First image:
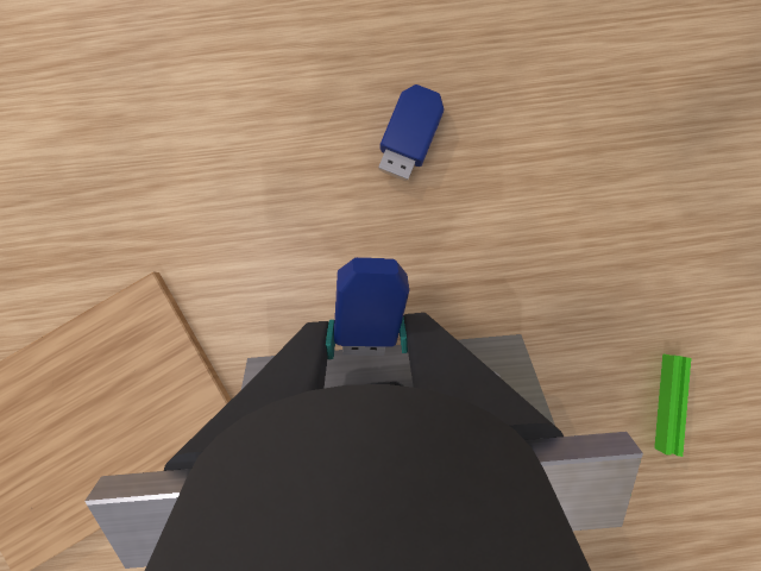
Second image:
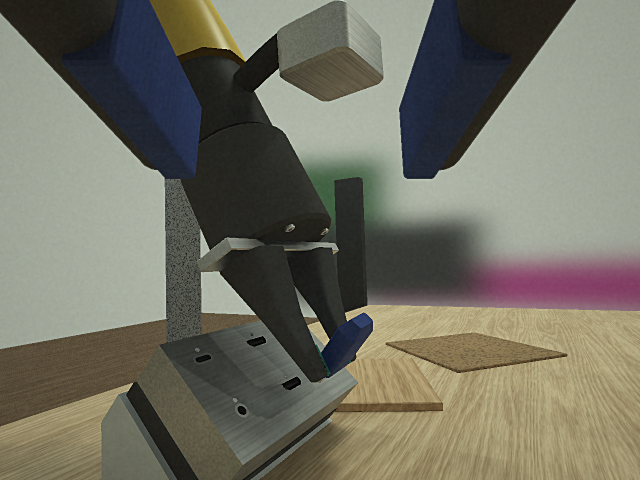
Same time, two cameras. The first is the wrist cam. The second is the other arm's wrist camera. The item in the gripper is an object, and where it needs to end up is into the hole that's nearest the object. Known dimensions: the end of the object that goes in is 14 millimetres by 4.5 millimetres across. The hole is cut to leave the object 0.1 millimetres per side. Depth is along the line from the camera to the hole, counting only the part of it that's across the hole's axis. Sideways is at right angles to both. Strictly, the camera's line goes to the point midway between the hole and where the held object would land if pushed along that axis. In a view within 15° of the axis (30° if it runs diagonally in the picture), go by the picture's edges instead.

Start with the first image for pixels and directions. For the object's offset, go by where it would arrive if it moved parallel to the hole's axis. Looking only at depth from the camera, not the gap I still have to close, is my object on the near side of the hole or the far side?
It's on the far side.
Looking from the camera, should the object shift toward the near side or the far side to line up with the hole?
Near side
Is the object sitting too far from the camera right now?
Yes
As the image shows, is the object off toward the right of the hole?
No
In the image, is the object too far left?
Yes
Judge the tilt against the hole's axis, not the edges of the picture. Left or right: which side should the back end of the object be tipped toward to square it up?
Left
